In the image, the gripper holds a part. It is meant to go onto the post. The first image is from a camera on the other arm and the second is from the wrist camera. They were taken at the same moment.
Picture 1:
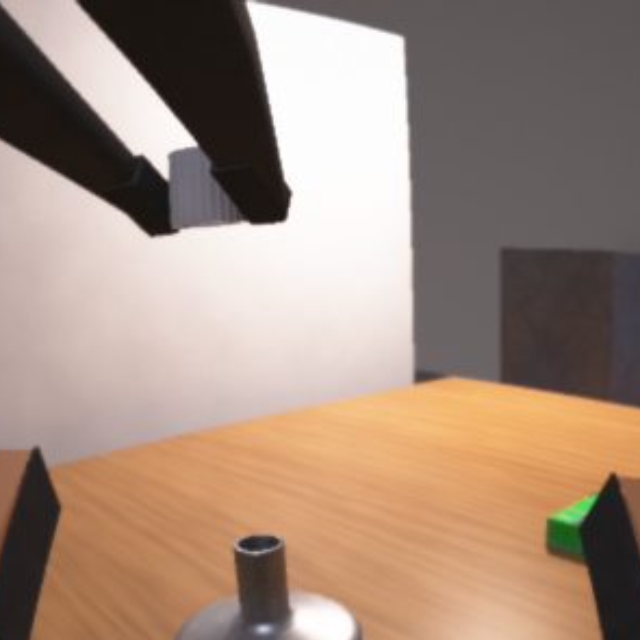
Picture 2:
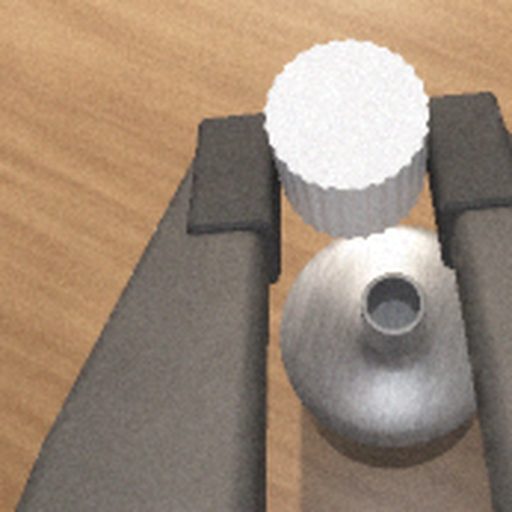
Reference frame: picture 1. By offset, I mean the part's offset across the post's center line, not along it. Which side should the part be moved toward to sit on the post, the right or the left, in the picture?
right
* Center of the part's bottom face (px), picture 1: [210, 224]
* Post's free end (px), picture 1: [258, 542]
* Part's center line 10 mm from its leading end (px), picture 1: [208, 181]
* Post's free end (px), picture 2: [393, 303]
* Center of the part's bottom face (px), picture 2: [353, 171]
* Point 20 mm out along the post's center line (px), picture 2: [393, 275]
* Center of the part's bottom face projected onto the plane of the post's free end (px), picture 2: [368, 317]
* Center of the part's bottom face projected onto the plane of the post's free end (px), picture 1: [236, 544]
